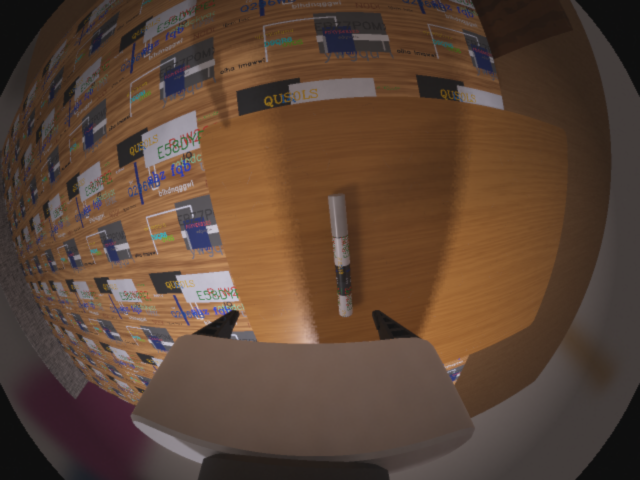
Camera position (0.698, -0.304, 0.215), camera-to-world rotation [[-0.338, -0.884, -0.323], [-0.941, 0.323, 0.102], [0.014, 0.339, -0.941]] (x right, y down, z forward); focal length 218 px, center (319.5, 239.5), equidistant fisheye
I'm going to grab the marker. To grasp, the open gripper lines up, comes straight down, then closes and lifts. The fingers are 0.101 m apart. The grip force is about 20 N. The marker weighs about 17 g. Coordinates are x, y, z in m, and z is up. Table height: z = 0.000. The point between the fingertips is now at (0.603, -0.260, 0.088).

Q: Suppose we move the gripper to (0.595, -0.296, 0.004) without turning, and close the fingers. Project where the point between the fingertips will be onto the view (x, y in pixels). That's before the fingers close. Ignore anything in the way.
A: (342, 260)

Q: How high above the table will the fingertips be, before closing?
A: 0.004 m

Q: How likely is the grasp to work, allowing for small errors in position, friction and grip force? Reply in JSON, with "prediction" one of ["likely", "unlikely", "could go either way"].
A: {"prediction": "likely"}

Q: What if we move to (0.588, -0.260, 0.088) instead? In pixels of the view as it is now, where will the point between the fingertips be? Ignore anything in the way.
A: (311, 328)

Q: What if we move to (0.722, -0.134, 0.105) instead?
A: (105, 236)
